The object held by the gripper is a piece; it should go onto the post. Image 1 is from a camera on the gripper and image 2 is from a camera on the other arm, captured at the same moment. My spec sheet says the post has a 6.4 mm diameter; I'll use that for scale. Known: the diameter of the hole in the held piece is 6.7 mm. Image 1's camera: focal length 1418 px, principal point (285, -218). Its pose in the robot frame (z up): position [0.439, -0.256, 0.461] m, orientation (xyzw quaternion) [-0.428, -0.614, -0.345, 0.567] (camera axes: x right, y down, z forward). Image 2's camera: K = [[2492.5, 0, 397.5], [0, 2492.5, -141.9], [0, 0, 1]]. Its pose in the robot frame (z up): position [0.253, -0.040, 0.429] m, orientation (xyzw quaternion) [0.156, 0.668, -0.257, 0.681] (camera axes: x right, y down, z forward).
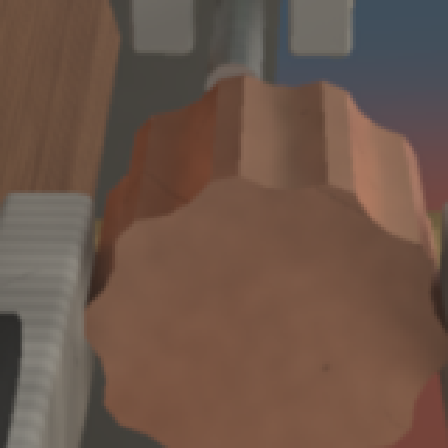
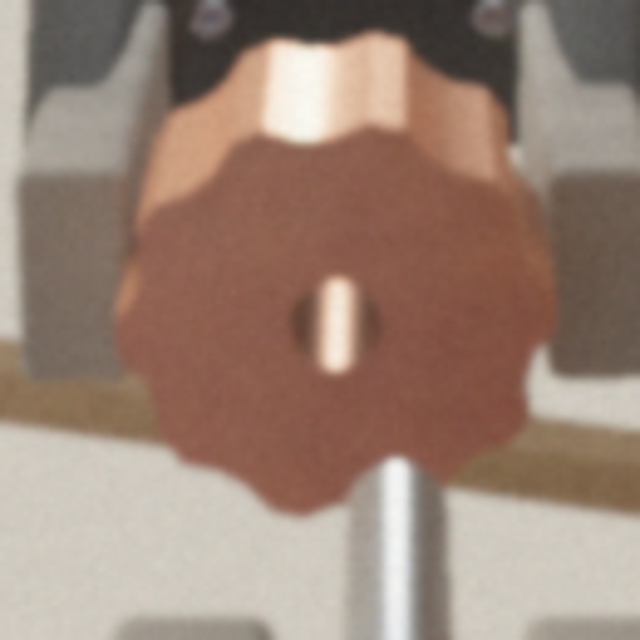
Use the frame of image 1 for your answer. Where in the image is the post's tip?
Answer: (233, 88)
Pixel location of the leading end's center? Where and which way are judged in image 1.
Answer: (268, 218)
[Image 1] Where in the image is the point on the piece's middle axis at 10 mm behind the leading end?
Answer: (267, 281)
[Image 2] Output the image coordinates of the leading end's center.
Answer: (336, 325)
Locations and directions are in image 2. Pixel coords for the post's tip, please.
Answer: (397, 509)
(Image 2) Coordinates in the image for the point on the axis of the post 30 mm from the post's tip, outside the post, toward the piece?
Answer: (397, 297)
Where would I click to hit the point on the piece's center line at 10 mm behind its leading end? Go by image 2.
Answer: (338, 266)
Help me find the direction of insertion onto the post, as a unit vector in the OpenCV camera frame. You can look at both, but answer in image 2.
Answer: [0.00, 0.27, -0.96]
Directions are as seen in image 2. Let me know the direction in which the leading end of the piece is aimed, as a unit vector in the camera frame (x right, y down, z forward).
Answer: [0.01, 0.27, -0.96]
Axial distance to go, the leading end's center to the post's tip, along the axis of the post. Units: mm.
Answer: 25.8 mm
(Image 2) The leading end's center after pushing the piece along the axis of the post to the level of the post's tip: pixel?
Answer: (326, 512)
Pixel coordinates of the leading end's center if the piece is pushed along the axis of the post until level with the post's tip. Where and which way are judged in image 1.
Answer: (272, 90)
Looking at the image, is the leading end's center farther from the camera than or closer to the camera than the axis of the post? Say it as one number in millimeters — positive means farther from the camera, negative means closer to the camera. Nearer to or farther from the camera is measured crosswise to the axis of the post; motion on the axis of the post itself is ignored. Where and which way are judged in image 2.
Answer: 0.3
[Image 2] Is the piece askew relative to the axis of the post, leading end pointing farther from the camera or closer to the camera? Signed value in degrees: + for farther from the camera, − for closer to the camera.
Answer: 0.0
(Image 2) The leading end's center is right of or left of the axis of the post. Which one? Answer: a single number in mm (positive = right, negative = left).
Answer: -4.5
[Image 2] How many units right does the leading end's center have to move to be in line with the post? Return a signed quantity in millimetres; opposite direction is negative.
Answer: 4.5
